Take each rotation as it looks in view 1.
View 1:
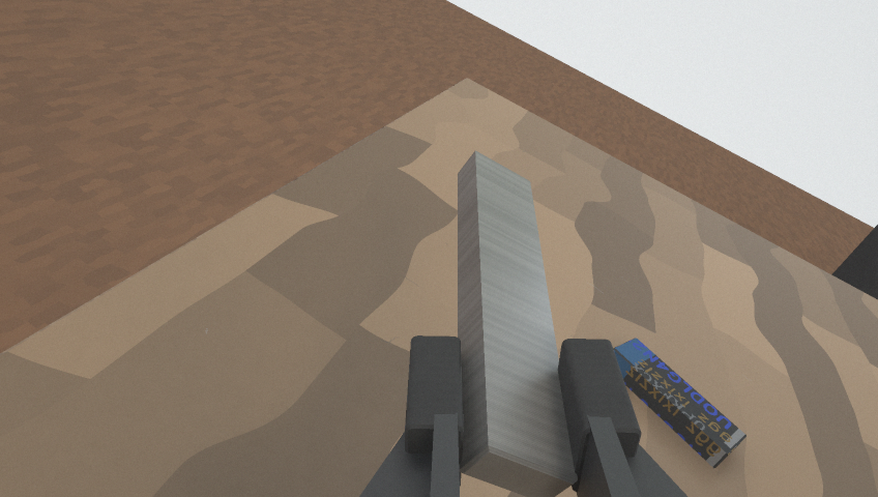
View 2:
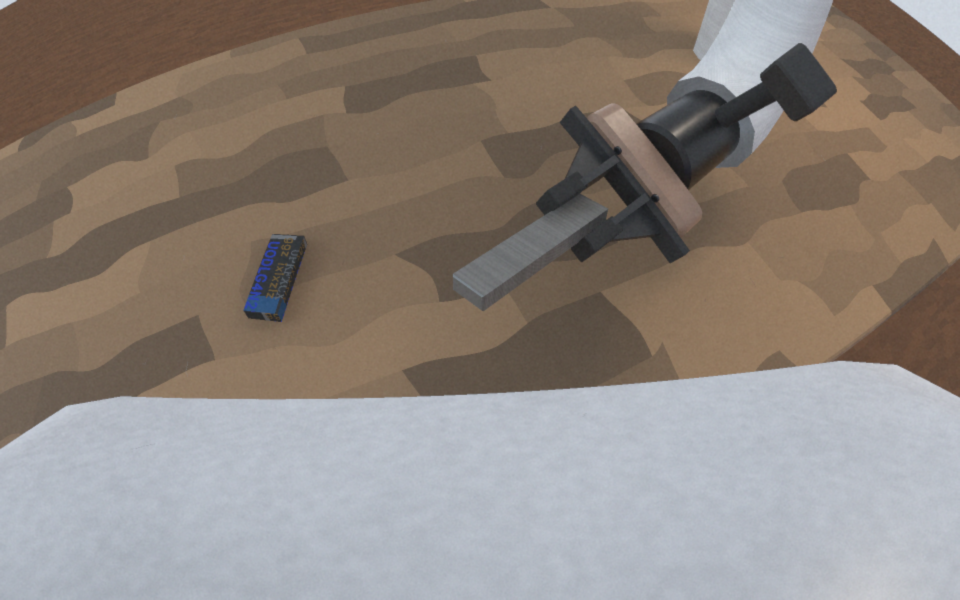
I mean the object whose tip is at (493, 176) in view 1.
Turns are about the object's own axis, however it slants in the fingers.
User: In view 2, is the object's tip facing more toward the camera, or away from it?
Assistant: Toward

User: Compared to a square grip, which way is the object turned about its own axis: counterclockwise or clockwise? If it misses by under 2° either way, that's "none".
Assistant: Clockwise

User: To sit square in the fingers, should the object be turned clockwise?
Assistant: No
